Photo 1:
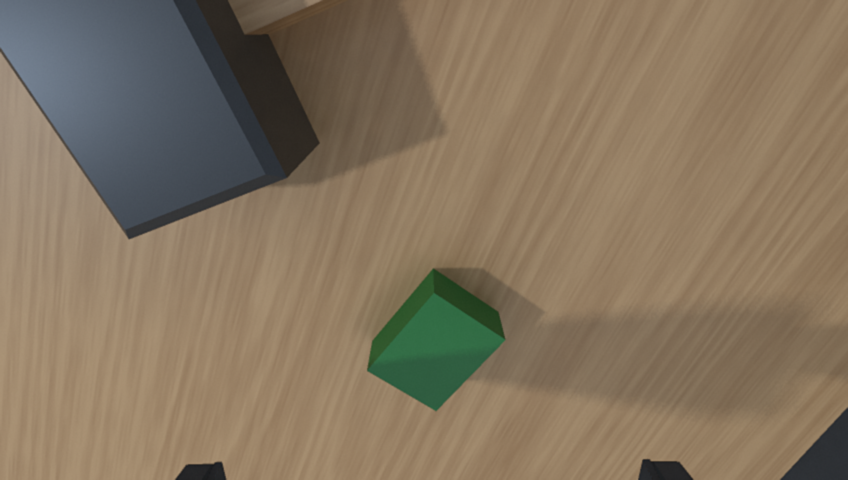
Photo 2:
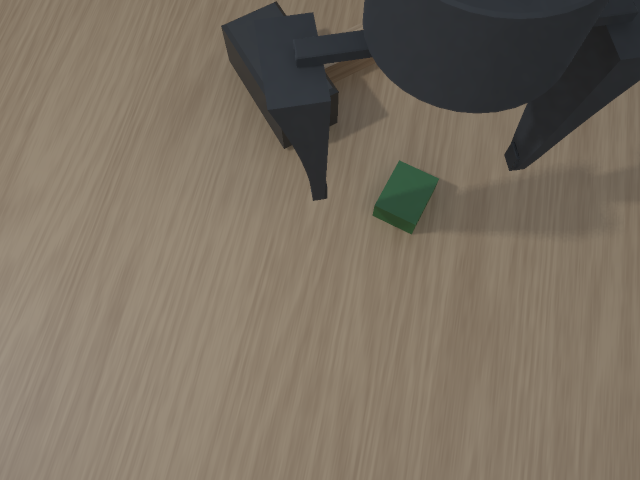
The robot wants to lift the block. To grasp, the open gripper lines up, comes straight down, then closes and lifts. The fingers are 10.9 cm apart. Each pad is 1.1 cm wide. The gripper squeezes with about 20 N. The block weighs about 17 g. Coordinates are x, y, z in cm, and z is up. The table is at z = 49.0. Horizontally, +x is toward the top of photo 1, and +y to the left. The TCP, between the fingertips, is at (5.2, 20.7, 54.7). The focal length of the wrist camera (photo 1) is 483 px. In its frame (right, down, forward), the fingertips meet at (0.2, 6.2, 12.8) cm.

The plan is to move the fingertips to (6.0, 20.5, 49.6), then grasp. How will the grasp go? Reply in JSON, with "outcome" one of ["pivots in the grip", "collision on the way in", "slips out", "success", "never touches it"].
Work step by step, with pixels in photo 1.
Open fingertips: (281, 338) and (588, 336)
Their height above the table: 0.6 cm
Way in: clear.
The fingers overlap it by 1.2 cm from their tips.
Width at the pads: 4.4 cm
Once gripped, the pads press on it about 10° from head-on.
Weight: about 17 g
Center of mass: (434, 340), 0.1 cm horizontally from the middle of where it's gripped
The pads can hold that.
Answer: {"outcome": "success"}
